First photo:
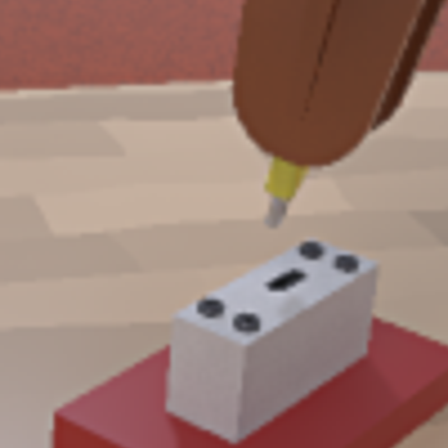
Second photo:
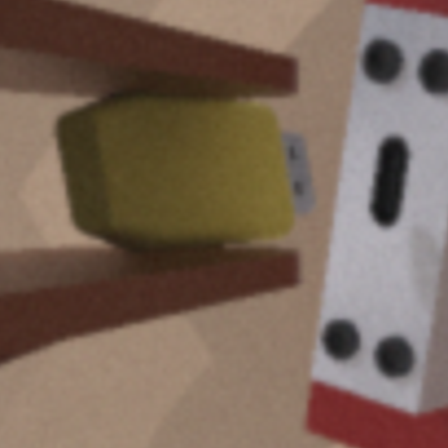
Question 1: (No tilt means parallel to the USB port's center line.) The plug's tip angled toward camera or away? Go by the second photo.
away
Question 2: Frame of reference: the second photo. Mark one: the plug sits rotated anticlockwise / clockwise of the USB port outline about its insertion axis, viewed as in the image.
anticlockwise
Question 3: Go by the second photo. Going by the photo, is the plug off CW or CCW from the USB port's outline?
It's off 21° CCW.
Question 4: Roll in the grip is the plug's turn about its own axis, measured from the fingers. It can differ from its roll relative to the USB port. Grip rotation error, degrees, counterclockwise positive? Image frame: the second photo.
+10°
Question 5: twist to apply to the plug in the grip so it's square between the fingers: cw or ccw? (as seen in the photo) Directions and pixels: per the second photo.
cw
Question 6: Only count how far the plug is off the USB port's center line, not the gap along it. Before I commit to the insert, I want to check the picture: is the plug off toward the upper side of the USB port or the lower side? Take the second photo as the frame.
It's off toward the upper side in the picture.
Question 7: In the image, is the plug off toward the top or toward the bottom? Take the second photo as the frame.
Top
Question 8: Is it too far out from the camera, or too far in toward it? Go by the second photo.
Too far out from the camera, 3.6 mm.
